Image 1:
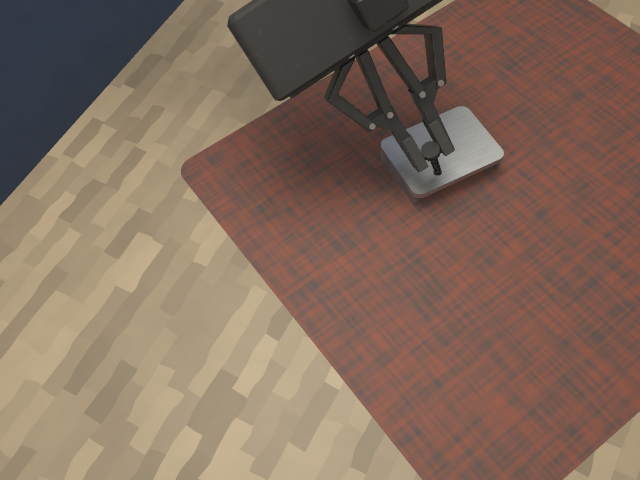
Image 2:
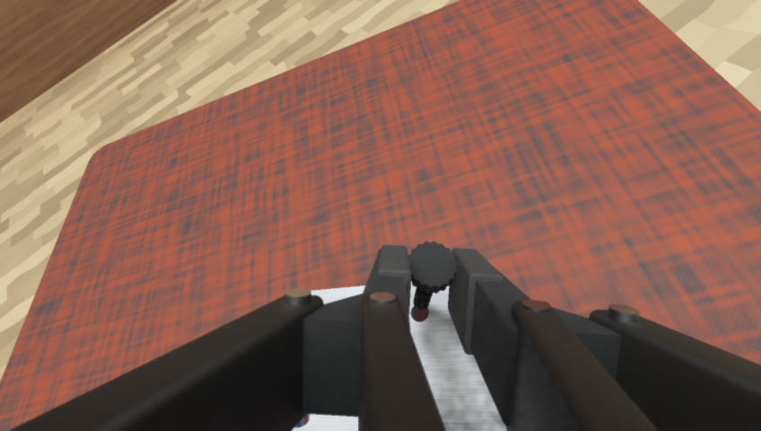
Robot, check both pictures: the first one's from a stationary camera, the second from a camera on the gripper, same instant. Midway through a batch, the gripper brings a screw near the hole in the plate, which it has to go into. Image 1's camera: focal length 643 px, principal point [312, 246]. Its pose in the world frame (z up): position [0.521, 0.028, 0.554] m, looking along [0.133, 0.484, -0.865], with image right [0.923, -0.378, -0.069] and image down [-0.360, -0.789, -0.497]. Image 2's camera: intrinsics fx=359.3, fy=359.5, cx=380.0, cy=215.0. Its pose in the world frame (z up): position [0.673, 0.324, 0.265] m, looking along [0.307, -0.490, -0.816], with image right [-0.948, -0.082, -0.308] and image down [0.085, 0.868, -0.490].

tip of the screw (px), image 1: [437, 169]
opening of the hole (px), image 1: [437, 172]
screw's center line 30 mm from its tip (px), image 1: [431, 152]
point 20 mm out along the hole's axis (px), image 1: [440, 156]
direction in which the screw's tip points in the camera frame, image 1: [0.33, 0.32, 0.89]
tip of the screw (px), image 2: [421, 302]
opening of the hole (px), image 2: [419, 312]
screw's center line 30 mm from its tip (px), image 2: [430, 269]
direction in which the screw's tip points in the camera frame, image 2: [0.00, 0.53, 0.85]
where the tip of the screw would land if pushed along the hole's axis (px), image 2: [424, 307]
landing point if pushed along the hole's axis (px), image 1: [436, 174]
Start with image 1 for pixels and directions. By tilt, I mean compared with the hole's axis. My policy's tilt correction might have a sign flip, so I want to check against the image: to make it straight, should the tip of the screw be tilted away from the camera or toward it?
The tip should be tilted toward the camera.
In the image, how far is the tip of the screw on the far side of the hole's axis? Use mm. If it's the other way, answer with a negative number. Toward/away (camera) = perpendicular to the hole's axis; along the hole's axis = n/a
-3
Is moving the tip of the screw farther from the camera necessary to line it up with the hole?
yes
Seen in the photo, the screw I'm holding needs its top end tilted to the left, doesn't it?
No
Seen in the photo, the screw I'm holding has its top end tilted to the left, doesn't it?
Yes
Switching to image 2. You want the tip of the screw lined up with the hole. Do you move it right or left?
left
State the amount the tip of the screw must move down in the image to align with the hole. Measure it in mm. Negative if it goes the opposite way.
2
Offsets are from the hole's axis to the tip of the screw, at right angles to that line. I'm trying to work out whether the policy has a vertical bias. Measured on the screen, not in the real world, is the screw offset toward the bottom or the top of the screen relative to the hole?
Top
